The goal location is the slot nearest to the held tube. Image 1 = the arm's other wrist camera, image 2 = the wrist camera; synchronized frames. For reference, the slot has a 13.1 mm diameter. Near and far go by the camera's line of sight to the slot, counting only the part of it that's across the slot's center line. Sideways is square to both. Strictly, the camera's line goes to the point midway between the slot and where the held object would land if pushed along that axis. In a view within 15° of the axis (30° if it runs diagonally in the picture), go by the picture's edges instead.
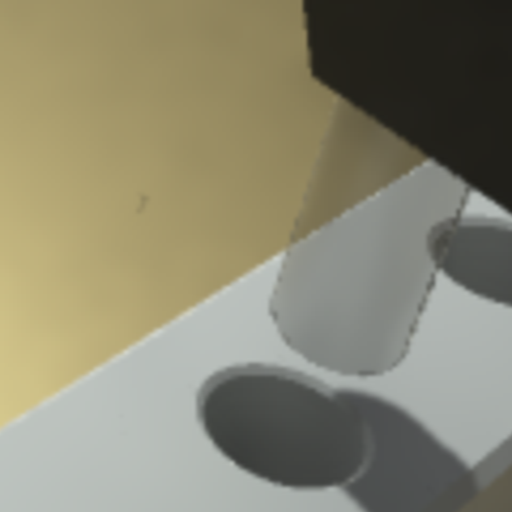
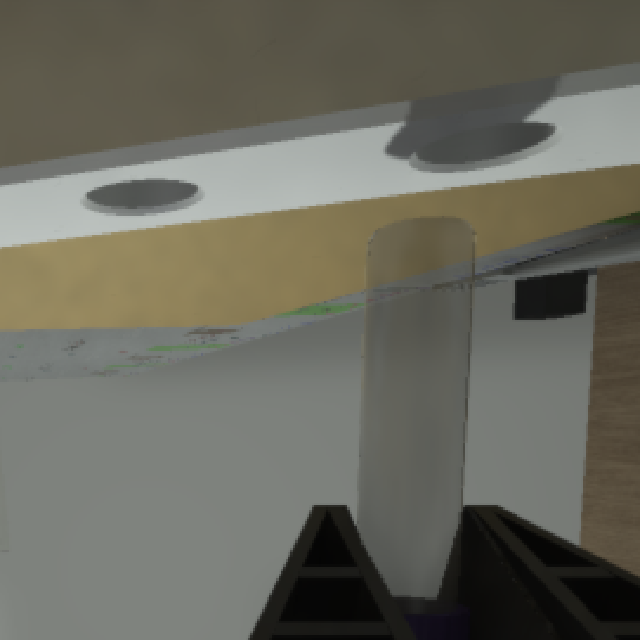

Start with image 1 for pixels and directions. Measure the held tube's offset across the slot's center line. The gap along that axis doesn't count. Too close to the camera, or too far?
Too far.
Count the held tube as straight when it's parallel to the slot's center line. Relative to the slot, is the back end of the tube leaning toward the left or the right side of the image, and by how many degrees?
Toward the right side, 6 degrees
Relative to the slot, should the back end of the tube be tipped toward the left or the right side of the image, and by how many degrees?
Toward the left side, 6 degrees
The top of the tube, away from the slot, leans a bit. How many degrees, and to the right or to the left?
6° to the right
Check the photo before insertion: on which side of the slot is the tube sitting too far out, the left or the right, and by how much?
The right, 3 mm
